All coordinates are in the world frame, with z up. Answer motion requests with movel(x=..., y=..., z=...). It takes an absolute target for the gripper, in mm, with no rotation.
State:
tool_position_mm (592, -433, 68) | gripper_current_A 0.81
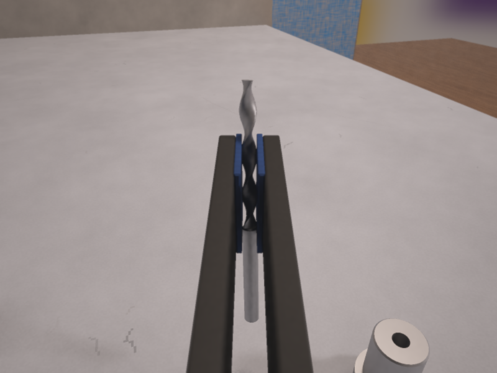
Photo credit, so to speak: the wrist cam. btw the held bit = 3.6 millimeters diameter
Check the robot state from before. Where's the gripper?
(592, -433, 68)

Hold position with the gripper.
movel(x=592, y=-433, z=68)

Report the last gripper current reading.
0.81 A

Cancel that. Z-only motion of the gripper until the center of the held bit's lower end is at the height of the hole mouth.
movel(x=592, y=-433, z=66)
